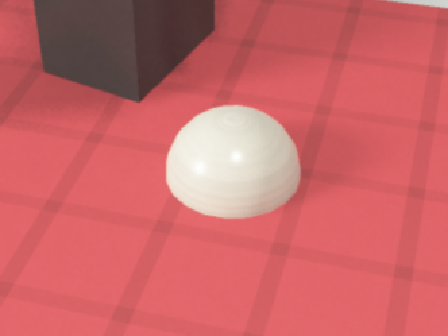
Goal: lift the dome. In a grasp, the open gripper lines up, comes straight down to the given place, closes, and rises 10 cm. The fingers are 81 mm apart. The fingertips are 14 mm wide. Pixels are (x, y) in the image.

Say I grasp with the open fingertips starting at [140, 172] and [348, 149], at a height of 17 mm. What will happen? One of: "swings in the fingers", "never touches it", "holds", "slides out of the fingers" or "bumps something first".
slides out of the fingers
